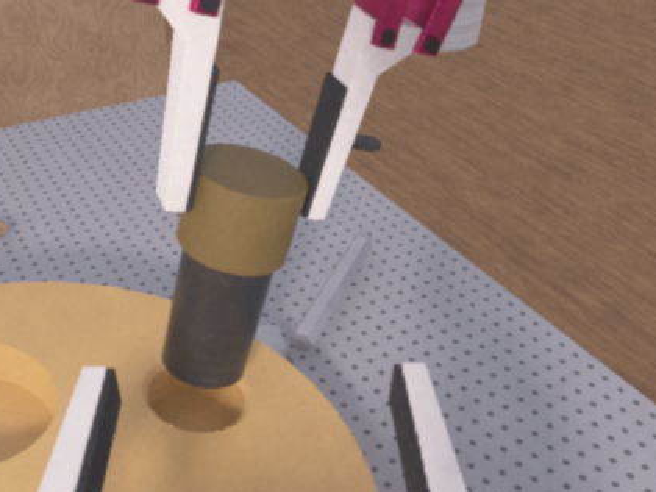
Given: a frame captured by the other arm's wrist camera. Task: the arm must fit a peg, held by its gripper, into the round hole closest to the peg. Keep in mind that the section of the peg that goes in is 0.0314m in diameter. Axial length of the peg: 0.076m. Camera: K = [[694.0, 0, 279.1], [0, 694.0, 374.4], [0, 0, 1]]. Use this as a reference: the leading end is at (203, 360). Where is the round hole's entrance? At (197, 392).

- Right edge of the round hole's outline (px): (245, 401)
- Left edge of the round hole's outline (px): (148, 383)
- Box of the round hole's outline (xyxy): [147, 360, 245, 428]
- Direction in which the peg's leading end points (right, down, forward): [-0.25, 0.75, 0.61]
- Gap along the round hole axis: 11.0 mm
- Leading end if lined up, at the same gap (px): (201, 371)
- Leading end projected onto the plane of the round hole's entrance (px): (199, 382)
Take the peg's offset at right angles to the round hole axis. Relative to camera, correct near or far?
Near
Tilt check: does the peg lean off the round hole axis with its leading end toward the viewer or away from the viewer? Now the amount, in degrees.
Toward, 2°
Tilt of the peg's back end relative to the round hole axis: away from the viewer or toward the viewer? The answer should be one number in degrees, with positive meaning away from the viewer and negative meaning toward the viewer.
2
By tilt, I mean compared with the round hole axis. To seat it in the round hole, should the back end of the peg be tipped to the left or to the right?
left
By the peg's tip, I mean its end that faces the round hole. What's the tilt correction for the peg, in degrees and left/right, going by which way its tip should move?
2° right
